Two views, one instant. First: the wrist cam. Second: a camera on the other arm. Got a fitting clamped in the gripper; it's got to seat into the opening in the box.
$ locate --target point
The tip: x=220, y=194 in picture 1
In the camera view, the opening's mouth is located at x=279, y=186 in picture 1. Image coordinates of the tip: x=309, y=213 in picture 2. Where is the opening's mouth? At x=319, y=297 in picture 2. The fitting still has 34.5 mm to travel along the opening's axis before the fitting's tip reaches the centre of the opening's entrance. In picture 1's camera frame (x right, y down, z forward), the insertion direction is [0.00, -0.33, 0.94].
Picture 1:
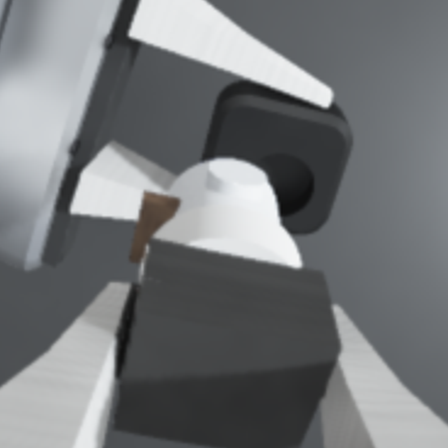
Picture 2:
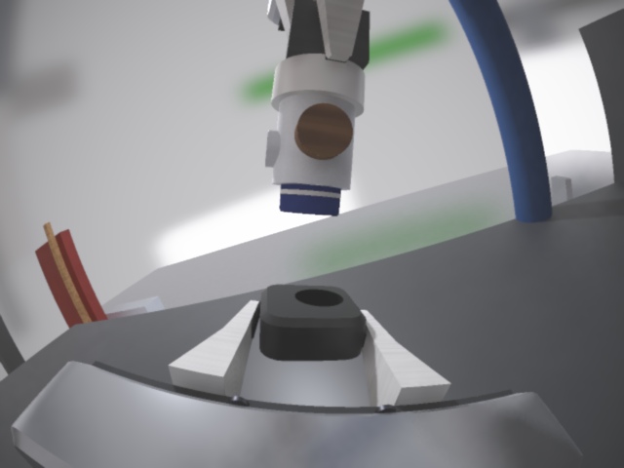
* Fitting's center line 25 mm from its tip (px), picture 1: x=220, y=250
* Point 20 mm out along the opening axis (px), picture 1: x=283, y=218
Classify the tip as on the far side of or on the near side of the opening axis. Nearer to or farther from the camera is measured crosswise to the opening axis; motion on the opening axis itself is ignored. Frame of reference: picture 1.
Near side
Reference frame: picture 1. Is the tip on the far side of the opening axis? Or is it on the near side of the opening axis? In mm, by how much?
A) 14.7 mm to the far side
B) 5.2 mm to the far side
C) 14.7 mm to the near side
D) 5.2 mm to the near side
C
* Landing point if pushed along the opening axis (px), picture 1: x=223, y=140
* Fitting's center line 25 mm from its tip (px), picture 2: x=315, y=135
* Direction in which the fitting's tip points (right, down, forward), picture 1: [-0.03, -0.34, 0.94]
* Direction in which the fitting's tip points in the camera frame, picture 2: [-0.08, 0.99, 0.11]
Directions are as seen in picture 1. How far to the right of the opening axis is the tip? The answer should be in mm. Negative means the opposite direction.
-15.1
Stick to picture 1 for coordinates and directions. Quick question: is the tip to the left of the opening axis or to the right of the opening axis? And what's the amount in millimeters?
15.1 mm left
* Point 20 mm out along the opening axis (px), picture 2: x=323, y=249
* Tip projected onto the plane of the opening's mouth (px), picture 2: x=300, y=316
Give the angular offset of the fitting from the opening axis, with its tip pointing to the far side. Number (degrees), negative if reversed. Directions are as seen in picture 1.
0
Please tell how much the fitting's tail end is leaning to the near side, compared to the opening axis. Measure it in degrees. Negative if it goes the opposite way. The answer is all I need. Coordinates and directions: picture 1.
0
